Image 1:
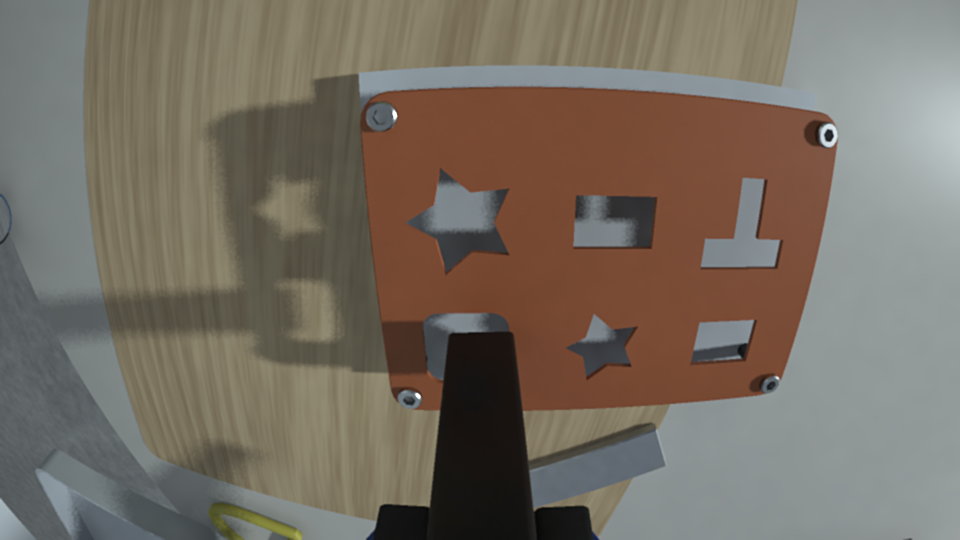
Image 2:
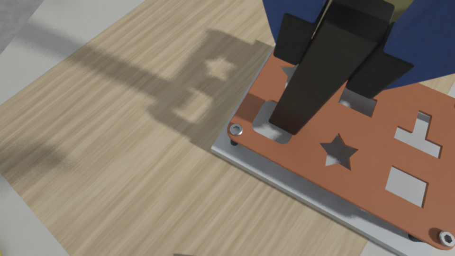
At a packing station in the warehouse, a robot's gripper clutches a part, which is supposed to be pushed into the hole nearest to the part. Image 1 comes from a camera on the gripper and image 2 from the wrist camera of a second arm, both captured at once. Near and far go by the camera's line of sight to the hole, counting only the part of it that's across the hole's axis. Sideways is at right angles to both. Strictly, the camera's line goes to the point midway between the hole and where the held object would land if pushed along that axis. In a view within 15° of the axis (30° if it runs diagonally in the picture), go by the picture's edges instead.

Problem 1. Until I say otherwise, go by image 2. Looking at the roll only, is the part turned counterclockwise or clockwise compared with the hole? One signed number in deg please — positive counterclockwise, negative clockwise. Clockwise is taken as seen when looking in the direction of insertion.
0.0
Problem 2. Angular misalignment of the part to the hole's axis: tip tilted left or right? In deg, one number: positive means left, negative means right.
1.8
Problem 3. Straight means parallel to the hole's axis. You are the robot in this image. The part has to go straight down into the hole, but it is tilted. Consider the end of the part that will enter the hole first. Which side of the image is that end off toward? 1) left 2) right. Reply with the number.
1
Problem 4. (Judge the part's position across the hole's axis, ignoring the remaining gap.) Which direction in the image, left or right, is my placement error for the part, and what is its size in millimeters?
Right, 4.2 mm
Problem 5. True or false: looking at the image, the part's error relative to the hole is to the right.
True
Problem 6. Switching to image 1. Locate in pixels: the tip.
[481, 358]
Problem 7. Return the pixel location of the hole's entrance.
[466, 350]
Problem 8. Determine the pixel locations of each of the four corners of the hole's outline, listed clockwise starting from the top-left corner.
[420, 313], [509, 313], [508, 384], [427, 383]
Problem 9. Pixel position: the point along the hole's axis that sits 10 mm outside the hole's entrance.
[464, 372]
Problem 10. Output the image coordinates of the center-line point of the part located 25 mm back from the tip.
[482, 426]
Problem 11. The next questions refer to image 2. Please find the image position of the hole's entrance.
[276, 121]
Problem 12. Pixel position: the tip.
[287, 117]
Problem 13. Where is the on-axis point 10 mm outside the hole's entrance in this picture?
[280, 113]
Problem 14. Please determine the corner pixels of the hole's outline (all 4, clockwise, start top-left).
[266, 96], [302, 114], [286, 147], [249, 128]
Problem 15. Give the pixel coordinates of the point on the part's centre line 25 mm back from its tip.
[304, 92]
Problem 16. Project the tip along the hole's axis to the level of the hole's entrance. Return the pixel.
[284, 121]
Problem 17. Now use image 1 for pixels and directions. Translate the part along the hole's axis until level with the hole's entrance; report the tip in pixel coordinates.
[482, 344]
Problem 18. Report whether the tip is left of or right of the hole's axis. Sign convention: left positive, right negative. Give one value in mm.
-4.1
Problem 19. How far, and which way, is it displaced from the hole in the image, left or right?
4.1 mm right
